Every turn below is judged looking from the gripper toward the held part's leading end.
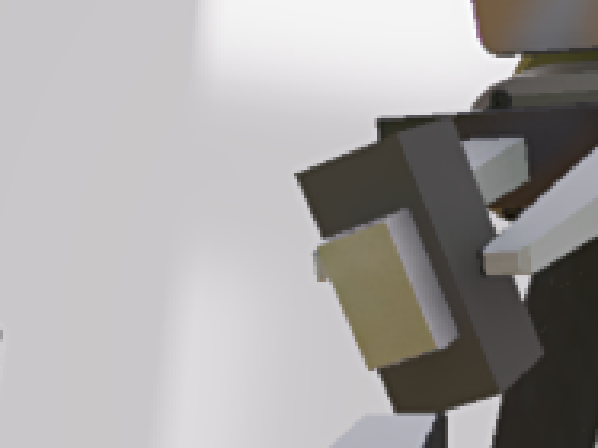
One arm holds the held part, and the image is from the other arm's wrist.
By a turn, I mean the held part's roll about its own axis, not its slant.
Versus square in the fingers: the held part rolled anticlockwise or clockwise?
Clockwise
